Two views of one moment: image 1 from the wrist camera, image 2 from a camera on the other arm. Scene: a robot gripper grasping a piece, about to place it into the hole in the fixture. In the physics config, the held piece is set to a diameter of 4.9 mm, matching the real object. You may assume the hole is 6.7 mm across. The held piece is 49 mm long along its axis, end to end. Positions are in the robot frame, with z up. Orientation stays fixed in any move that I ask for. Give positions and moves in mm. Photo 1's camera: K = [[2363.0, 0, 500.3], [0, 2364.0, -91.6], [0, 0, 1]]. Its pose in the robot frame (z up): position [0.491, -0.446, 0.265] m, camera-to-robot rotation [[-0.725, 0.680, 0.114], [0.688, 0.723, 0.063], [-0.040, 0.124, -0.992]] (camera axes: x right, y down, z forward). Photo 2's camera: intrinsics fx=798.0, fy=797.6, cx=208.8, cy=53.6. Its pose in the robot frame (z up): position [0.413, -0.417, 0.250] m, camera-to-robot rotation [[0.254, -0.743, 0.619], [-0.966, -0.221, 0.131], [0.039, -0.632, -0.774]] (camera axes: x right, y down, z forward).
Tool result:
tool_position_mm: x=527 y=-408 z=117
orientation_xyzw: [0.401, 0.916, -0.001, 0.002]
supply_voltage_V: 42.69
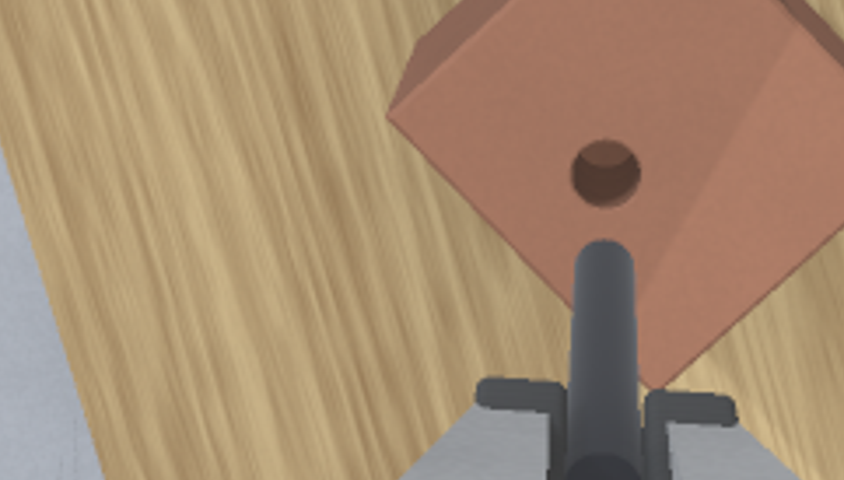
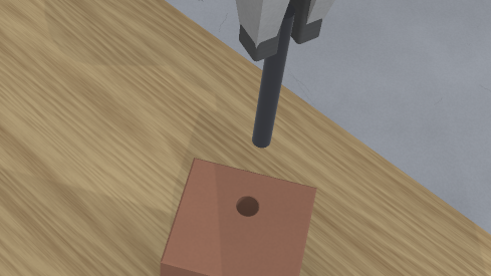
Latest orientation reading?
[0.401, 0.916, -0.001, 0.002]
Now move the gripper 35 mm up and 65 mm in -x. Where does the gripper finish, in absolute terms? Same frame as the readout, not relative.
x=462 y=-408 z=152
